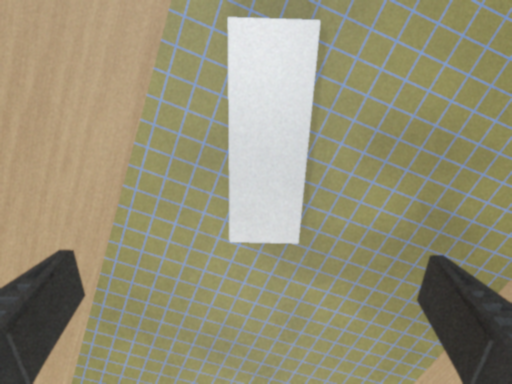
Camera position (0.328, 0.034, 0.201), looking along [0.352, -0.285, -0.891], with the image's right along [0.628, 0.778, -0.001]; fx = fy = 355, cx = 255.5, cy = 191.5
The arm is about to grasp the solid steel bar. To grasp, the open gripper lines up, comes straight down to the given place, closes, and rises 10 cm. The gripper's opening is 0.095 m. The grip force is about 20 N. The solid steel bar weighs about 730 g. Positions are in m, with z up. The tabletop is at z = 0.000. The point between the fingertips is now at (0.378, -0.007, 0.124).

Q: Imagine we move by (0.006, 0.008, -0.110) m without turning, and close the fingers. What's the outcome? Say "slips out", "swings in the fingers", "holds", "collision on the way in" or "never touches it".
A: holds

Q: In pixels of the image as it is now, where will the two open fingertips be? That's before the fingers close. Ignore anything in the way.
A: (186, 141) and (358, 144)

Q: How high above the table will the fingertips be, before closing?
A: 0.015 m

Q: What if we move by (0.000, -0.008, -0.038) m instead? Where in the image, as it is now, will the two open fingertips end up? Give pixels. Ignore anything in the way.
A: (111, 217) and (362, 221)

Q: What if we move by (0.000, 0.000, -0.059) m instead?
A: (140, 181) and (364, 185)

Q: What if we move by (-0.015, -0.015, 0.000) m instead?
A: (1, 267) and (347, 272)

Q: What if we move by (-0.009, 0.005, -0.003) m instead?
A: (71, 237) and (420, 242)

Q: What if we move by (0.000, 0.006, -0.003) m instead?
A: (98, 255) and (437, 260)

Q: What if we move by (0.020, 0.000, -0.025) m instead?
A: (155, 260) and (418, 264)

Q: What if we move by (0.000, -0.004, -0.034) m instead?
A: (113, 217) and (373, 221)
